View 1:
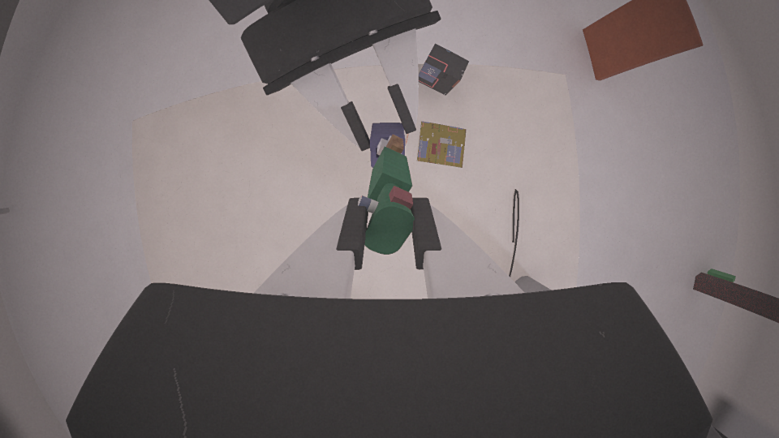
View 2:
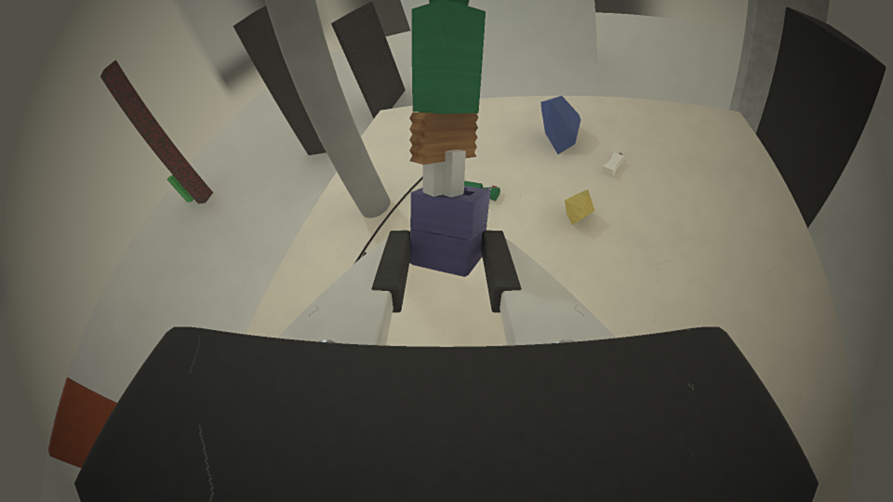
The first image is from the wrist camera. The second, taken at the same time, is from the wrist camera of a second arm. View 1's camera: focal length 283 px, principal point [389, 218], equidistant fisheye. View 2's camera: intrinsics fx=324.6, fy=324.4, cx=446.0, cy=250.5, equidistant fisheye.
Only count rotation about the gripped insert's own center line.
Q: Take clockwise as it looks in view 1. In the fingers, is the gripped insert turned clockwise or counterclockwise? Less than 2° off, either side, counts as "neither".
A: clockwise
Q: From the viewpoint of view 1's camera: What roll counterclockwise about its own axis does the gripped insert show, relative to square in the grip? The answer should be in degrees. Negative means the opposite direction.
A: -26
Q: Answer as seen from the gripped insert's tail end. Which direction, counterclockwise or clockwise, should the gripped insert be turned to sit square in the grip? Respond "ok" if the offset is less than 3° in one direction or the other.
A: counterclockwise
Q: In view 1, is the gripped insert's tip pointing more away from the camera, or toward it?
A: away
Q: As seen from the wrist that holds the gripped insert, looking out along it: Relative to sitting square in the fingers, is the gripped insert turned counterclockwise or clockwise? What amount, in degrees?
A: 26° clockwise
